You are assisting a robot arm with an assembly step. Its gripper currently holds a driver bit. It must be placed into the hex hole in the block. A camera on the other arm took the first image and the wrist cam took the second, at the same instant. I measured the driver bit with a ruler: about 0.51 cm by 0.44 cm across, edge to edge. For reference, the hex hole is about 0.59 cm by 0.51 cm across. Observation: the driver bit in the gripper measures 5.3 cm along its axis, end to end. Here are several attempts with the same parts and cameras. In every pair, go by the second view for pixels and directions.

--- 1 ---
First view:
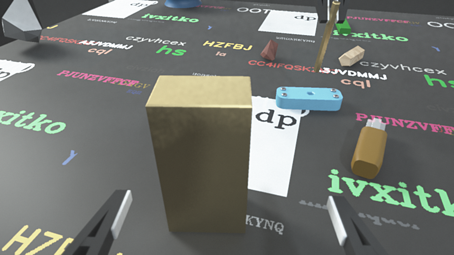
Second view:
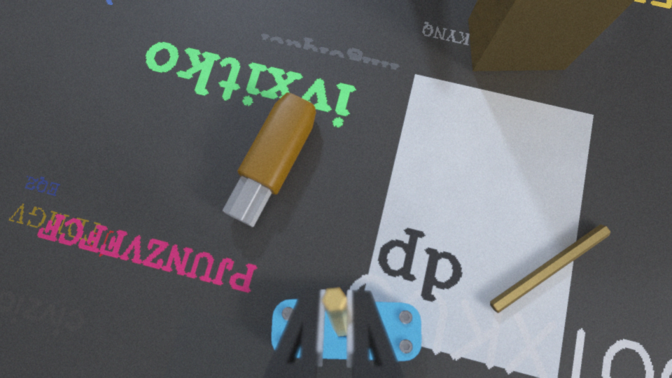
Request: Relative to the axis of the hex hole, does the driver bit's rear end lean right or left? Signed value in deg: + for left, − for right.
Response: 2
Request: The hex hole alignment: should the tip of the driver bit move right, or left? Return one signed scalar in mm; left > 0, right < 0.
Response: -1
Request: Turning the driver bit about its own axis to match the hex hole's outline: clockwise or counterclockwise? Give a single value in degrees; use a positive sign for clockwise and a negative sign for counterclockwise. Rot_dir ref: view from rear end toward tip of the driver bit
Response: 7
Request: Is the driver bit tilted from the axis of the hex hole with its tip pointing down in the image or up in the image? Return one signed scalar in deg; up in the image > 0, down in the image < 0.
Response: -10

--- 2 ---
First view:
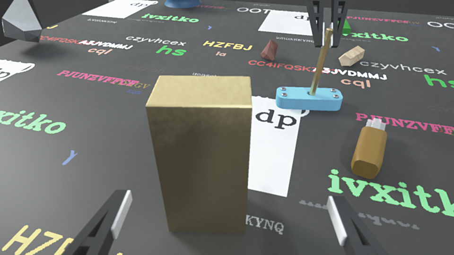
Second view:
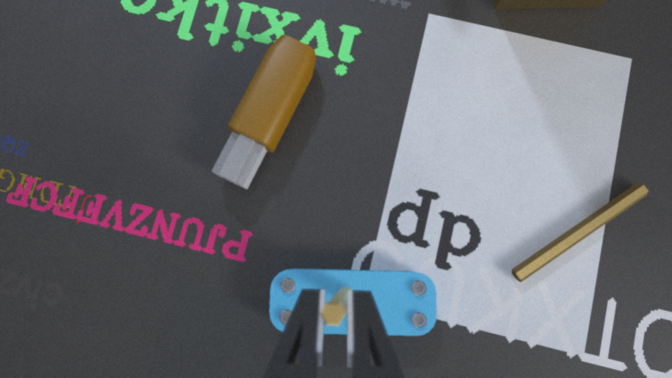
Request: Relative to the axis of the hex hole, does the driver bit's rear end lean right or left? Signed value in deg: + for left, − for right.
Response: 4
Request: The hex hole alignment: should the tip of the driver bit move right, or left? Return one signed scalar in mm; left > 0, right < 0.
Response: -1
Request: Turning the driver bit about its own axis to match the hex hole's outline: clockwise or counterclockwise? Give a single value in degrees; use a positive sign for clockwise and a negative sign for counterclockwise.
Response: 0
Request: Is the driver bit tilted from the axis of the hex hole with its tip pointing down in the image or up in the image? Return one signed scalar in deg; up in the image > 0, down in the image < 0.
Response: 0

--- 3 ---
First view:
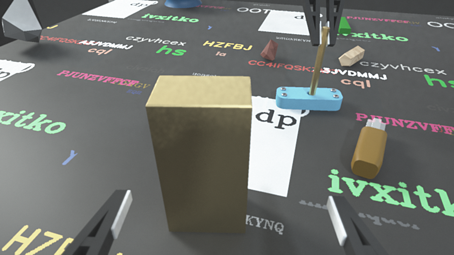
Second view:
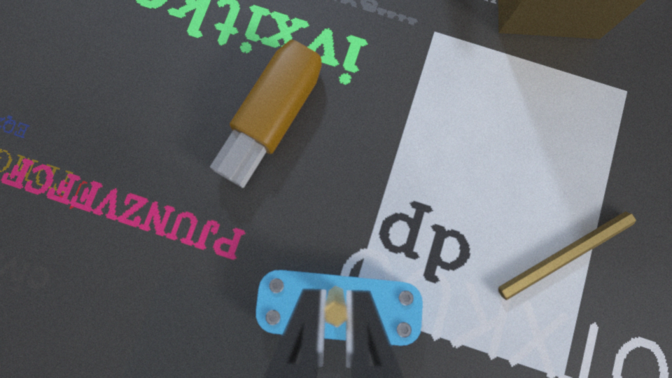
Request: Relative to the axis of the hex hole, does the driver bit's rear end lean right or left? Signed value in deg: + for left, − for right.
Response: 2
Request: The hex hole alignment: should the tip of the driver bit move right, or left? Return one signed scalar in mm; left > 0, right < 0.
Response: 0
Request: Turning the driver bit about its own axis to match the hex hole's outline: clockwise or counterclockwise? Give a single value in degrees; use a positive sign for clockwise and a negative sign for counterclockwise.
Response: -18
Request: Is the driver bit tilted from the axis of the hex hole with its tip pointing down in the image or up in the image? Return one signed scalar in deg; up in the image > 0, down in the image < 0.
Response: 2

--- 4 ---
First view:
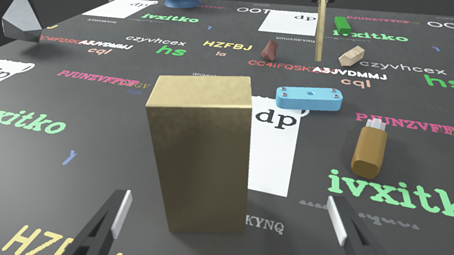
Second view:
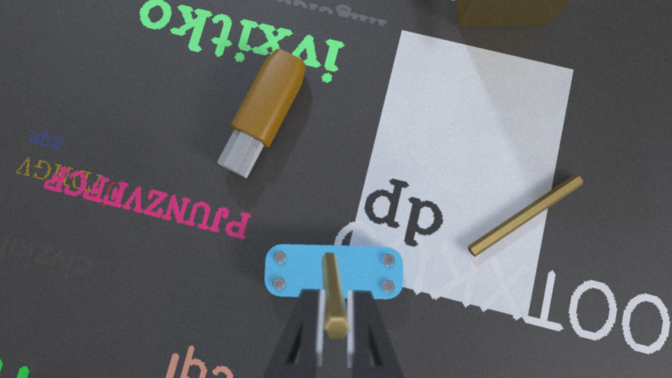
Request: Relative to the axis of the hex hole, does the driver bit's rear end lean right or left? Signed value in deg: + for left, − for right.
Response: -3
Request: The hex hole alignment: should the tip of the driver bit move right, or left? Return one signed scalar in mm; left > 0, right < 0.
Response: 0
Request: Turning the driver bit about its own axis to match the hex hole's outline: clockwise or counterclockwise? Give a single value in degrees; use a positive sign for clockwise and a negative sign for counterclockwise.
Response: 0
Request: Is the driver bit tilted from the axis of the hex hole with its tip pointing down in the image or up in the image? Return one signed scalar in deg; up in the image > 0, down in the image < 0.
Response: 15
